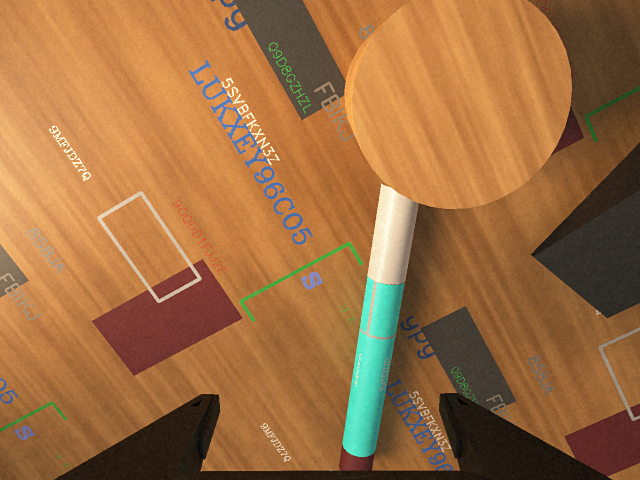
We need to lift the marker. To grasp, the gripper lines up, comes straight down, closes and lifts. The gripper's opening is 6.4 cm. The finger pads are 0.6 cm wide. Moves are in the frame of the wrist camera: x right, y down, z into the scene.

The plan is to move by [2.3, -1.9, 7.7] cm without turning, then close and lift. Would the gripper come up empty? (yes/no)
no
